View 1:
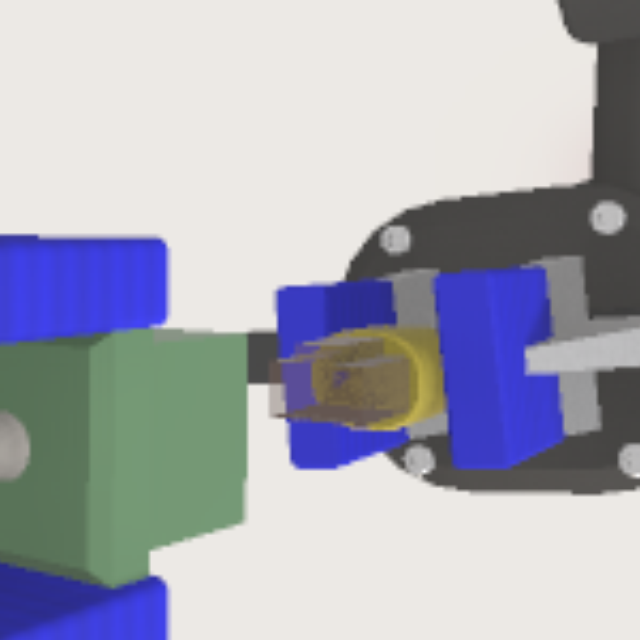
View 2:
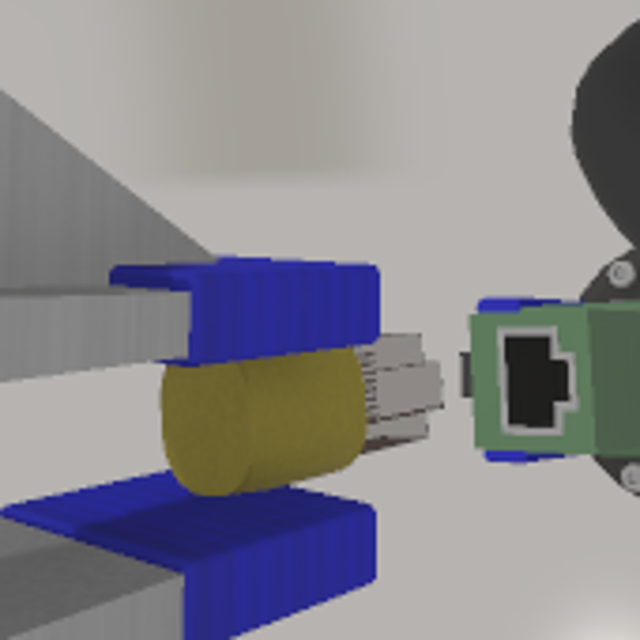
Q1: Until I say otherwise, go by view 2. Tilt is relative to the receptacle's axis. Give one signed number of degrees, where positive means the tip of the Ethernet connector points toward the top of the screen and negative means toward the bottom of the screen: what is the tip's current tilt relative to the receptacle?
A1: 5
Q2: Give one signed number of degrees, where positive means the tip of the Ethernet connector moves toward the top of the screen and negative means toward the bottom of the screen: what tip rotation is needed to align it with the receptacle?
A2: -5
